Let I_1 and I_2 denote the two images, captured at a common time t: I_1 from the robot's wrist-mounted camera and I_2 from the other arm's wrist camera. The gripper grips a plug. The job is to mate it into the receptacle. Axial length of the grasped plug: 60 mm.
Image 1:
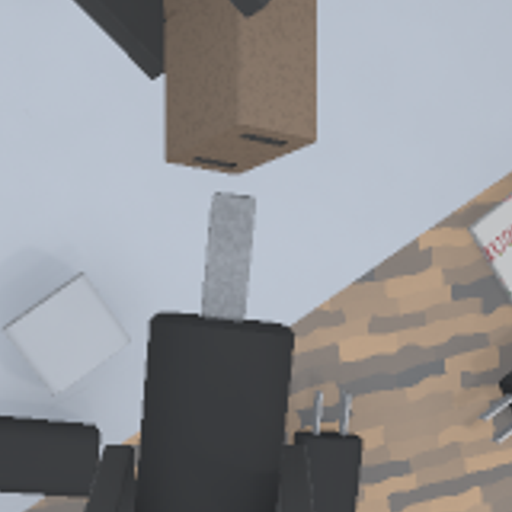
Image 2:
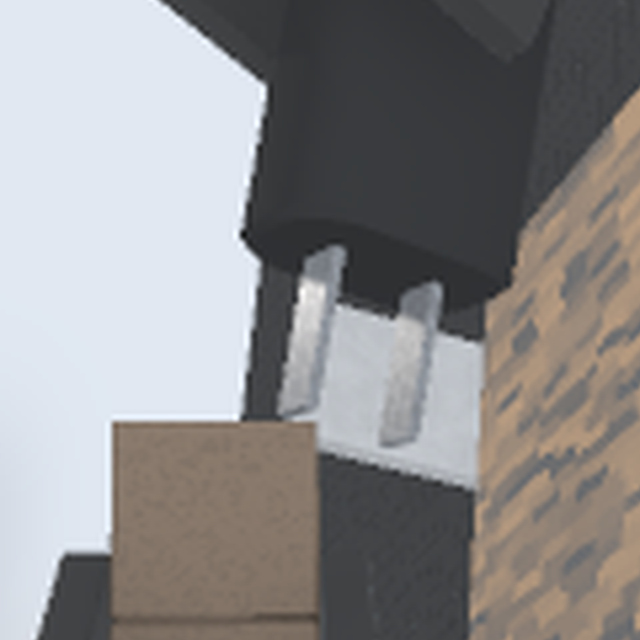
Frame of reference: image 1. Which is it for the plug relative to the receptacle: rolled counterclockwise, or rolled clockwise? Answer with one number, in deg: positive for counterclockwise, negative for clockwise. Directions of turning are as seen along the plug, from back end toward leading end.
29
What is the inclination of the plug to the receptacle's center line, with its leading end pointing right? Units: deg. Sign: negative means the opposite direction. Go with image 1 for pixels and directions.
6
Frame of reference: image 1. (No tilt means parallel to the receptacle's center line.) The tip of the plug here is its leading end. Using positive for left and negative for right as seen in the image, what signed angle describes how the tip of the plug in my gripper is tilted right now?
-6°
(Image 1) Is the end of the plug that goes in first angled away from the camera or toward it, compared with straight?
toward
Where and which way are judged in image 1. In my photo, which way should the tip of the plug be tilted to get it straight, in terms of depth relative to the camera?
Away from the camera
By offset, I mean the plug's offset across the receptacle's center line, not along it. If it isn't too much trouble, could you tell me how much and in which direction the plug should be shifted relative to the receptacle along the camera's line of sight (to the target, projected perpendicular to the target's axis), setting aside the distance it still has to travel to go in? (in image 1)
15.7 mm toward the camera
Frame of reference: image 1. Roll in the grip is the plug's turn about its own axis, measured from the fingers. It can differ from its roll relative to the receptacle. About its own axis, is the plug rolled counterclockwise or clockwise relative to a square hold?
Clockwise
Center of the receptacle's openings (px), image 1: (238, 151)
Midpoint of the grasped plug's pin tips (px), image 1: (233, 198)
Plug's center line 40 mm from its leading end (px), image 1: (209, 454)
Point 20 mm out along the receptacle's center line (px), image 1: (238, 297)
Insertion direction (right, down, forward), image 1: [0.00, -1.00, -0.01]
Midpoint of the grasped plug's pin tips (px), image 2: (347, 429)
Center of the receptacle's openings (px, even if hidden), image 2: (217, 436)
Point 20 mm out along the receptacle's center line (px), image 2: (218, 251)
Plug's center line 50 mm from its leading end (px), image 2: (420, 6)
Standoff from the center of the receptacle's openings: 2.6 mm
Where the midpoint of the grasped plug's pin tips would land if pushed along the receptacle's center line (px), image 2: (348, 453)
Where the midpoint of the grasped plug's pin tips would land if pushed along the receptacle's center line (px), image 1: (232, 181)
